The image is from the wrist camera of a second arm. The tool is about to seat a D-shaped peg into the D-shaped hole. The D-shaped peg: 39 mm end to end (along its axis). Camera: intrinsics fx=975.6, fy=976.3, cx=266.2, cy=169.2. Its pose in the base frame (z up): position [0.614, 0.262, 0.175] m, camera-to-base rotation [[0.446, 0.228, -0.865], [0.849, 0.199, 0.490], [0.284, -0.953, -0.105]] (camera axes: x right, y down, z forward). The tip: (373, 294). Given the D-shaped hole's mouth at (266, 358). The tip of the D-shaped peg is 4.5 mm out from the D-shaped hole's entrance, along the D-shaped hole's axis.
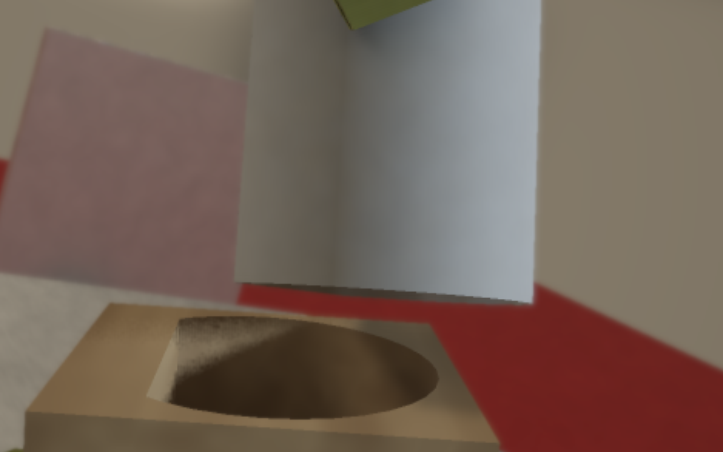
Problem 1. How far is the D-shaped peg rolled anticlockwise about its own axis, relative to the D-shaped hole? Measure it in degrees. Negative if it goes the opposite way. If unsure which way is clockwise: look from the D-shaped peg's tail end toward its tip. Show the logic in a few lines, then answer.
Across its tip, its midline runs from (267, 288) to (492, 300)
Matched to the D-shaped hole, that would run from (252, 285) to (494, 302)
So it's rolled about 29° clockwise
So: -29
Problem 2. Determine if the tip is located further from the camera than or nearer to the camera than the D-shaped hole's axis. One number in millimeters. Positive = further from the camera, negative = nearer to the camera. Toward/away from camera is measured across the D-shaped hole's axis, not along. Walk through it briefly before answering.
Tip at (373, 294), D-shaped hole at (266, 358)
Gap along the axis ≈ 4.5 mm
Pushed straight in, it lands at (368, 351)
Its miss has a component of 15.6 px further from the camera
Scale that way ≈ 3.7 px/mm
Offset = 15.6 / 3.7 = 4.2 mm
So: +4.2
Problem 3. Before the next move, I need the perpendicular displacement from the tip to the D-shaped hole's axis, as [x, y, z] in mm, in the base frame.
[-0.4, -8.6, -1.7]
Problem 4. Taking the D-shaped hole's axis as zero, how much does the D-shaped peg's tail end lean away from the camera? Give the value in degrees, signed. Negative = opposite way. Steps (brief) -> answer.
If it were straight, the D-shaped peg would be seen about 78° from end-on
It's seen about 92° from end-on
Its tail end leans 92 - 78 = 14° further from the camera, so its tip points nearer to the camera
So: +14
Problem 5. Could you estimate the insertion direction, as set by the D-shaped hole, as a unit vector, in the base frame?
[0.12, 0.19, -0.97]
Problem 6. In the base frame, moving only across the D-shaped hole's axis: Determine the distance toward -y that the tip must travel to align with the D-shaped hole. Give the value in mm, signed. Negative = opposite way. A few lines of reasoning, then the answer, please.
Move to the right ≈ -7.7 mm, along [0.52, 0.83, 0.22]
Move further from the camera ≈ -4.2 mm, along [-0.85, 0.53, 0.00]
y: -7.7 × 0.83 + -4.2 × 0.53 = -8.6 mm
So: +8.6
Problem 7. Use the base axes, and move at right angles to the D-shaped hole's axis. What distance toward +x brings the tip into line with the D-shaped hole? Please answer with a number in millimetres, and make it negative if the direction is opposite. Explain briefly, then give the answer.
Move to the right ≈ -7.7 mm, along [0.52, 0.83, 0.22]
Move further from the camera ≈ -4.2 mm, along [-0.85, 0.53, 0.00]
x: -7.7 × 0.52 + -4.2 × -0.85 = -0.4 mm
So: -0.4
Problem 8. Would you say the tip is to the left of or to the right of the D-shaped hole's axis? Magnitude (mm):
7.7 mm right
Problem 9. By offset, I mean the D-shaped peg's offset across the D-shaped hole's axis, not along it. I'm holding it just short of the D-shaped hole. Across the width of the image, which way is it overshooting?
To the right.
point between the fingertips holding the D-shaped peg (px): (391, 7)
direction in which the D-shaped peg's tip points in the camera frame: [-0.07, 0.99, -0.15]
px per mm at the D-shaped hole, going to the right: 13.6
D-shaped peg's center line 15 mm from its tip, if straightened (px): (387, 99)
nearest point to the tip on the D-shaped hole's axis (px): (270, 298)
